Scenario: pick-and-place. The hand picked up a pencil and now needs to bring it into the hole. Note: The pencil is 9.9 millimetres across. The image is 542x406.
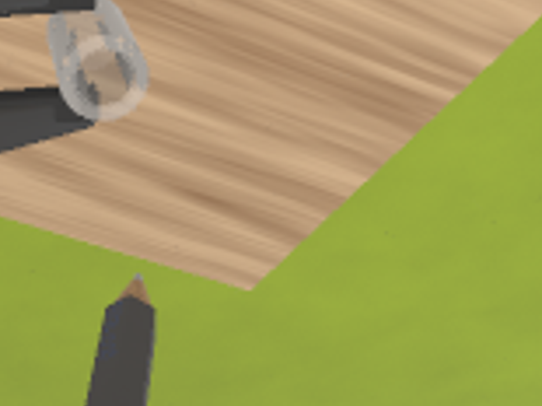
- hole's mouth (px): [104, 79]
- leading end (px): [138, 275]
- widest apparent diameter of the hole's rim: 57 px
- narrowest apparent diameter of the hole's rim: 54 px
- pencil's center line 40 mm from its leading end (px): [119, 391]
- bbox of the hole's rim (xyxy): [75, 51, 132, 106]
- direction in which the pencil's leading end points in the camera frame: [0.14, -0.32, 0.94]
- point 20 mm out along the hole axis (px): [116, 111]
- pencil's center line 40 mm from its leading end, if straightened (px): [174, 392]
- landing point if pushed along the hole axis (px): [119, 212]
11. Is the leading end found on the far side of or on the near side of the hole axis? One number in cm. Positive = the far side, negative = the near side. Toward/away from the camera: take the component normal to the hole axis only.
2.87
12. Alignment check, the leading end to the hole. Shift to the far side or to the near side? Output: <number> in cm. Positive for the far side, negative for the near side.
-2.87
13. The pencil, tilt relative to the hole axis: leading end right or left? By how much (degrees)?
right, 12°
